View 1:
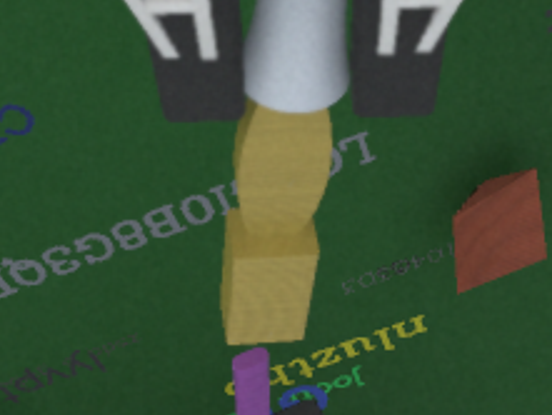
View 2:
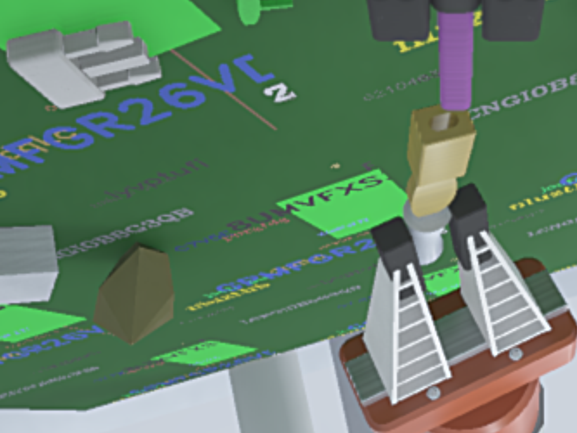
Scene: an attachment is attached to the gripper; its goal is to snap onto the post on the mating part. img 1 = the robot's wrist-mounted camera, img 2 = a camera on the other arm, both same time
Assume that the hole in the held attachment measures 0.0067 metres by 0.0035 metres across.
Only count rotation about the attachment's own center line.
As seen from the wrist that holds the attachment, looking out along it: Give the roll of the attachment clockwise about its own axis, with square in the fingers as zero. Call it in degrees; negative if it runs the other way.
-8
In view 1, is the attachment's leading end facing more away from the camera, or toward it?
Away
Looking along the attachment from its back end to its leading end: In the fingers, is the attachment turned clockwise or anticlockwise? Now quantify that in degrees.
8 degrees anticlockwise
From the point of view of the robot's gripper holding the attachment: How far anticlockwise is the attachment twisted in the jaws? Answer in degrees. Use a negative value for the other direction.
8
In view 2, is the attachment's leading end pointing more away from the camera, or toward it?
Toward
